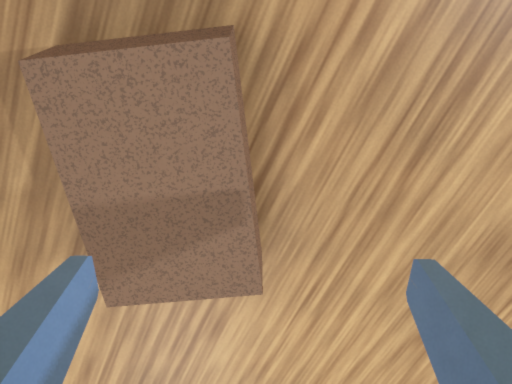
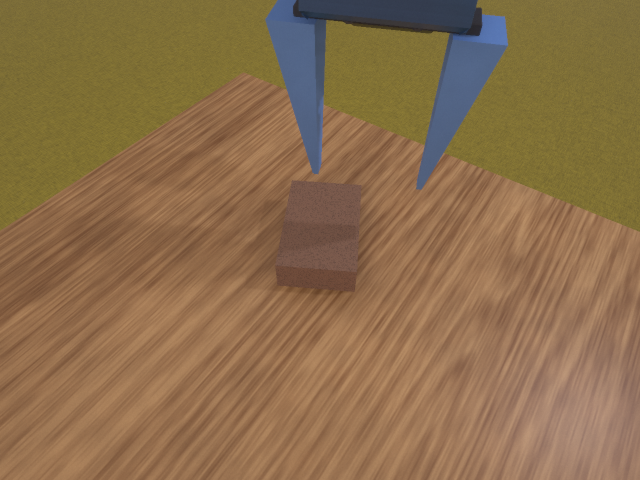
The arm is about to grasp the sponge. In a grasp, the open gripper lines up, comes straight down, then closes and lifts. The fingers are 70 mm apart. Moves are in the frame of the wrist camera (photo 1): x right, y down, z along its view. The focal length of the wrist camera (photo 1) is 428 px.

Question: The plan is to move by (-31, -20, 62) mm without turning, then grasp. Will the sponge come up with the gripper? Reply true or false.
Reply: true

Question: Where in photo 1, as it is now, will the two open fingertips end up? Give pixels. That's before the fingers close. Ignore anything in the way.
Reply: (73, 187) and (263, 189)

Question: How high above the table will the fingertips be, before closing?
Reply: 11 mm

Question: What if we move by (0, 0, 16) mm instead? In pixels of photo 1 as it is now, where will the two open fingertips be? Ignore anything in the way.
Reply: (118, 261) and (387, 264)

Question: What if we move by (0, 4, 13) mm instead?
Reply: (115, 280) and (390, 283)

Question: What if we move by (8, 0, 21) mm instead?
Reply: (155, 258) and (411, 260)
